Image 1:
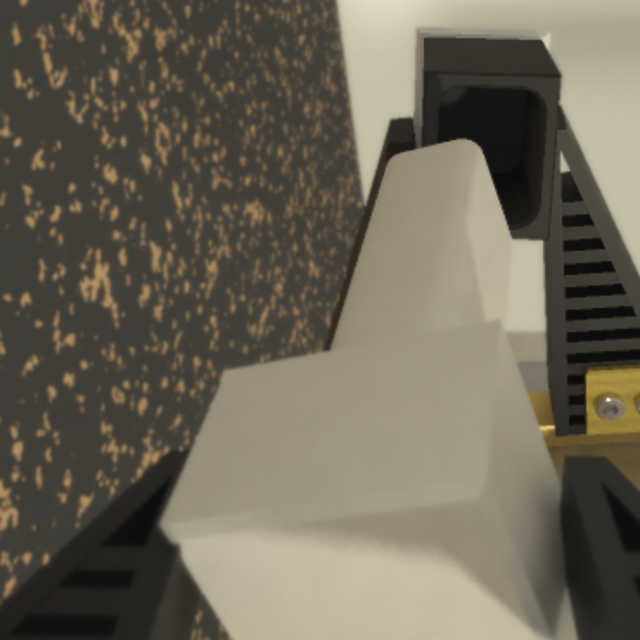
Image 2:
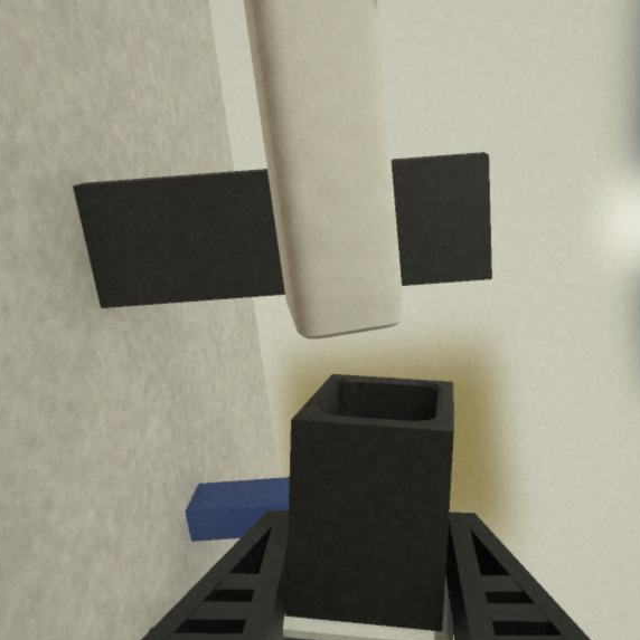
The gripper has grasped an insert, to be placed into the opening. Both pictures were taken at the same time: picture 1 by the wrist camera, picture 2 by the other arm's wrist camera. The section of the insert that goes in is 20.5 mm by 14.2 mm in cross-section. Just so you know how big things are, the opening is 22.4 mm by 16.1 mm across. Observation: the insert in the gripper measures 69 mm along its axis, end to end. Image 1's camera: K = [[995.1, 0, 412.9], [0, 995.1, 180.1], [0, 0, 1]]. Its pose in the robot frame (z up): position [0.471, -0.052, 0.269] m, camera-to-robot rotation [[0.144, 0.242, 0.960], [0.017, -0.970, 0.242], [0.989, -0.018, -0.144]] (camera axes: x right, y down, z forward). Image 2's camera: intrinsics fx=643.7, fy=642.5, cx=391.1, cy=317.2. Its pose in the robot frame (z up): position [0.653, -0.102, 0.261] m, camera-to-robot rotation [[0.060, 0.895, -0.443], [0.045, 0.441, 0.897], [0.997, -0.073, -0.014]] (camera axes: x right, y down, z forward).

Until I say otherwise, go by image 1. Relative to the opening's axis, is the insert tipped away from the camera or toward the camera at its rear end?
away
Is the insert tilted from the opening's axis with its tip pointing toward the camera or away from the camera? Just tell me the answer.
toward
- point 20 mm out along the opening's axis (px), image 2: (389, 261)
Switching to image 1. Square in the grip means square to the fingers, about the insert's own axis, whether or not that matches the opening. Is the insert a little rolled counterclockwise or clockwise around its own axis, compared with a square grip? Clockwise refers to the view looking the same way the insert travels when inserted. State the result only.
counterclockwise
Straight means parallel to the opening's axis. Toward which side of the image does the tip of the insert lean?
Right
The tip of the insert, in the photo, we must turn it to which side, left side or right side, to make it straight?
left
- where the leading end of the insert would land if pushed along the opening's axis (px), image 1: (448, 176)
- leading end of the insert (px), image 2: (342, 312)
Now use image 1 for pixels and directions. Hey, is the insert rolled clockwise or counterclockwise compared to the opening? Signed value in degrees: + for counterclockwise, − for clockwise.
19
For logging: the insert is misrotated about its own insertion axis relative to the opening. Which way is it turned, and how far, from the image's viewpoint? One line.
counterclockwise 19 degrees
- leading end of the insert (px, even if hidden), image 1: (450, 204)
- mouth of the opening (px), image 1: (488, 158)
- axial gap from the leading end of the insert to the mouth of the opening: 12.5 mm
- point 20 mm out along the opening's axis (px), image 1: (497, 203)
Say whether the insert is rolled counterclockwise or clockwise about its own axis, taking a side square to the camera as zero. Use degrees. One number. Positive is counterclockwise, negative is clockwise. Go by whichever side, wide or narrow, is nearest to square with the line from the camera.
26
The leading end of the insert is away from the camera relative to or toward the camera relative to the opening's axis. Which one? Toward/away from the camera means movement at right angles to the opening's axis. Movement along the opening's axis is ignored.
away
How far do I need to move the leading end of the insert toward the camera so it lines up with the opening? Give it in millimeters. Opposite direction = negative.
2.0
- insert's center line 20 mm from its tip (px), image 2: (325, 169)
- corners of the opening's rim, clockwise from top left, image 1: (439, 87), (545, 90), (535, 226), (434, 224)
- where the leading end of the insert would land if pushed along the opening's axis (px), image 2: (338, 398)
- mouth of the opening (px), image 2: (383, 396)
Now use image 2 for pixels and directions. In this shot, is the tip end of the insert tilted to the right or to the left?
It's tilted to the right.
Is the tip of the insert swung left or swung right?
It's swung right.
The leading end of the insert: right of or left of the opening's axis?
left
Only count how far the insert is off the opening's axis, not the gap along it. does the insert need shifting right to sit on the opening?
yes
